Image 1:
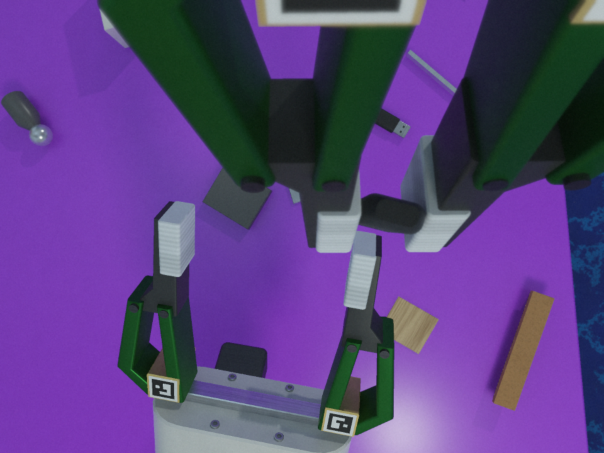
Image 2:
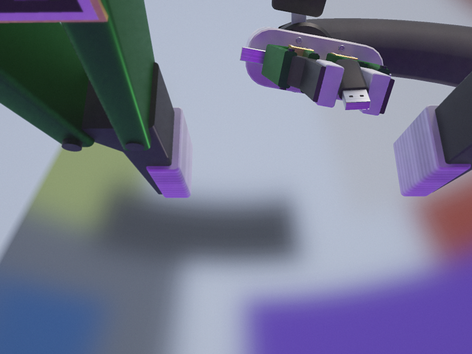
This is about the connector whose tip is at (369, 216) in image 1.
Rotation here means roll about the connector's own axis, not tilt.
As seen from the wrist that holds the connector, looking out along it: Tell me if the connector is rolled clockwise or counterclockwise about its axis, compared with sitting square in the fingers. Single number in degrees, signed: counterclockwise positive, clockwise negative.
-14.7

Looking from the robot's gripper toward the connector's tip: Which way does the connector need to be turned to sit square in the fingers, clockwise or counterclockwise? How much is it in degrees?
Counterclockwise, 14.7°

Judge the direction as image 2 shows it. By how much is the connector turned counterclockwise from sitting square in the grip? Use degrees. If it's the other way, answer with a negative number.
14.7

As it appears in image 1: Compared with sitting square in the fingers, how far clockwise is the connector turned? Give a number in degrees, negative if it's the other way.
14.7

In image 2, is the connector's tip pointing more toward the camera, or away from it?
Toward
